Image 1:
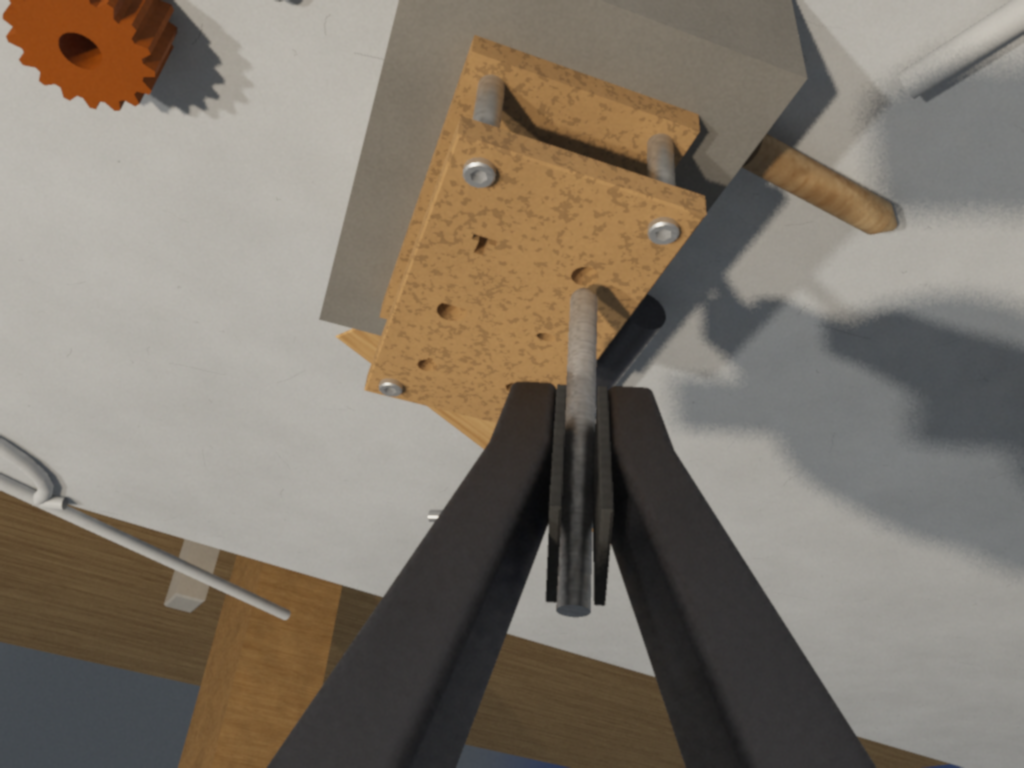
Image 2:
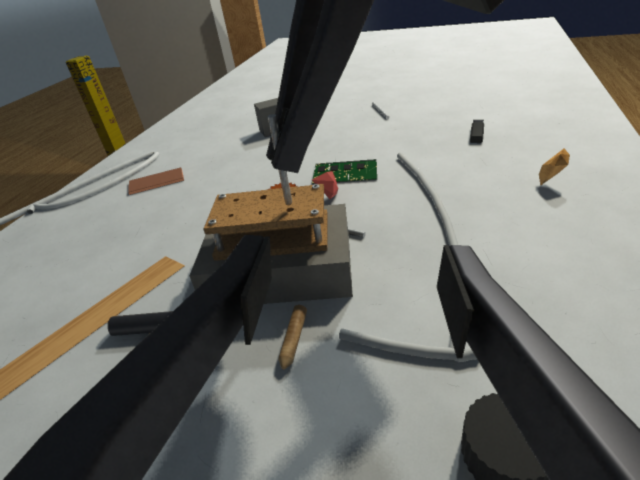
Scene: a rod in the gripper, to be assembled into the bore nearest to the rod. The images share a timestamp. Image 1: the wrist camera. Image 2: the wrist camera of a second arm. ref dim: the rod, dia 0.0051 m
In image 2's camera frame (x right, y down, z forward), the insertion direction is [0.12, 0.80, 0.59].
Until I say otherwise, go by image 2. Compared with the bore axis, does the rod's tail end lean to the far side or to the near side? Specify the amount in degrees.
0°
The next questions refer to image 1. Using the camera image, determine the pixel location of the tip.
(584, 291)
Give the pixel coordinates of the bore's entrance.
(585, 276)
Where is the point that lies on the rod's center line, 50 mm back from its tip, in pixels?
(576, 535)
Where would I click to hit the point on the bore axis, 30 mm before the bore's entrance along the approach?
(580, 407)
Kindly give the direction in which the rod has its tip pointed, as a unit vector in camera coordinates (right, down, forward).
[0.07, -0.82, 0.57]
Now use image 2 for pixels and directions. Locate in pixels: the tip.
(289, 204)
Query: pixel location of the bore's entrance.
(290, 209)
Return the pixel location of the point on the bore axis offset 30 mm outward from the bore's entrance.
(282, 170)
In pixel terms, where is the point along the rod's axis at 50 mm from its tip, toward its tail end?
(275, 135)
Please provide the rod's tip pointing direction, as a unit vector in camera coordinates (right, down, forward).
[0.12, 0.80, 0.59]
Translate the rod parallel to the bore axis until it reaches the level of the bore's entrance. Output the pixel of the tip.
(290, 209)
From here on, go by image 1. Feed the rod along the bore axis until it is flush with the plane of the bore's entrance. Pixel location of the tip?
(584, 276)
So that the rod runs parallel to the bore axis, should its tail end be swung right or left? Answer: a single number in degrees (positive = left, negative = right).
0
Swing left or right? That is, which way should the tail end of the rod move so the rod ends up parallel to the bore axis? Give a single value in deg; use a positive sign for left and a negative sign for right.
0
